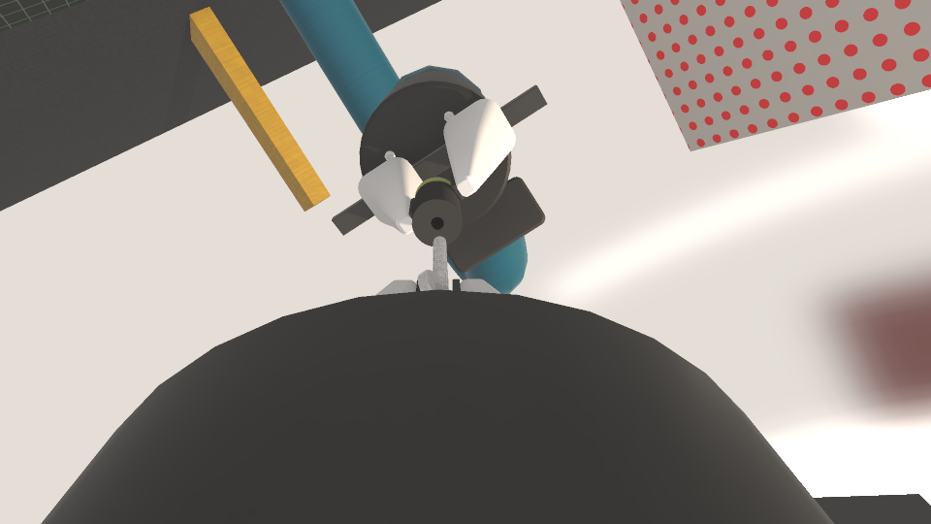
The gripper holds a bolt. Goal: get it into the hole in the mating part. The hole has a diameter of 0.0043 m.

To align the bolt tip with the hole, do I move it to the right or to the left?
Left
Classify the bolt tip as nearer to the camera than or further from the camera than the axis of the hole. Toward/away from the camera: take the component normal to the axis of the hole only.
Nearer
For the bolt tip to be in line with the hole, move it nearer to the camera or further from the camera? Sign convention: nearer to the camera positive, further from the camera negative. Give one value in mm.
-1.3
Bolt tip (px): (439, 242)
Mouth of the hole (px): (437, 223)
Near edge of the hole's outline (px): (437, 217)
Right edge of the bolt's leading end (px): (446, 242)
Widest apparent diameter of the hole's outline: 13 px
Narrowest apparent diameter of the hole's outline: 12 px
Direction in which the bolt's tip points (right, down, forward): [-0.05, -0.39, 0.92]
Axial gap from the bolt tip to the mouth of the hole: 20.7 mm
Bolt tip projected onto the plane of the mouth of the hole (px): (439, 219)
